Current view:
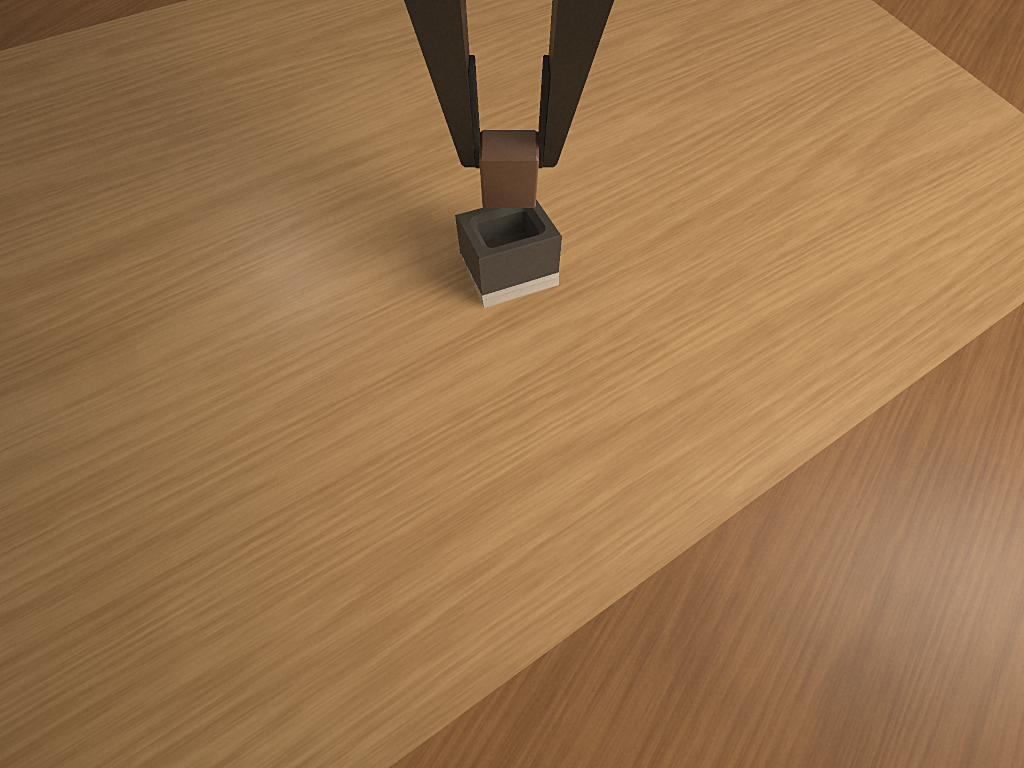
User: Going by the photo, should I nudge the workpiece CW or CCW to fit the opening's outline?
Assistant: Nudge it 22° CCW.

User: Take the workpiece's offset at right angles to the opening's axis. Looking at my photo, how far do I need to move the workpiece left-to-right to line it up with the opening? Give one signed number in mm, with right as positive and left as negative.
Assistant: -0.8 mm

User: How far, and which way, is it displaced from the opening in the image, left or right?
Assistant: 0.8 mm right

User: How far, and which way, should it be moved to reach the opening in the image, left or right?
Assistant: 0.8 mm left

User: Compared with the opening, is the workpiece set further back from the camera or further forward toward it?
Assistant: Further back

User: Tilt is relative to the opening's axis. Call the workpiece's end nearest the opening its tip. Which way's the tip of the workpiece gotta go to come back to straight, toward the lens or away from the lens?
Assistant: Toward

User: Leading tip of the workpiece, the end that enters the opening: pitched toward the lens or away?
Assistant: Away
